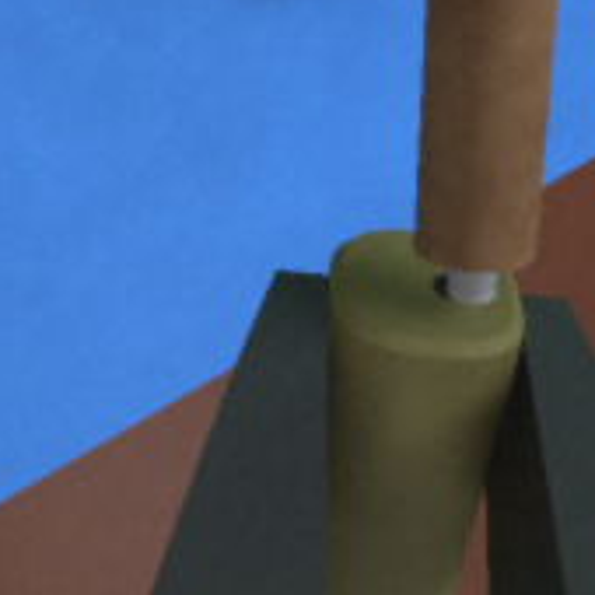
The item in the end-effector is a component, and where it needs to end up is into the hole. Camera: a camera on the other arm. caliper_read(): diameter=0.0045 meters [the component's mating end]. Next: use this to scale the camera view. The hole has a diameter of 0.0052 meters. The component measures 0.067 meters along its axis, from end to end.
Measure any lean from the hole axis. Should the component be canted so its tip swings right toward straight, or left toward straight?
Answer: Left

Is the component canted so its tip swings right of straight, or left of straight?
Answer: Right

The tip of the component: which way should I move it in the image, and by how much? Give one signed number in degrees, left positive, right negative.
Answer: 7°

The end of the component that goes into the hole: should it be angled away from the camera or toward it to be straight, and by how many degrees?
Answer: Away from the camera, 6°

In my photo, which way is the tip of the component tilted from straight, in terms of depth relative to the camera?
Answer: Toward the camera

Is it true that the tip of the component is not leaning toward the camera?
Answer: No

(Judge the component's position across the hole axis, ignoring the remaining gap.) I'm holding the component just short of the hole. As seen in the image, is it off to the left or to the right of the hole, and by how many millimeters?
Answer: To the right, 1.3 mm

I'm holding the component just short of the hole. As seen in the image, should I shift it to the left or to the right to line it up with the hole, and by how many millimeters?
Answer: To the left, 1.3 mm

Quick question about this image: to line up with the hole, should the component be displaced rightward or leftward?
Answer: It should be displaced leftward.

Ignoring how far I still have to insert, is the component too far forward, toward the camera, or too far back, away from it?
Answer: It's too far forward.

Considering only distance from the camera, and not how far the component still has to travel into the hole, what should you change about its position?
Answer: Move it farther from the camera
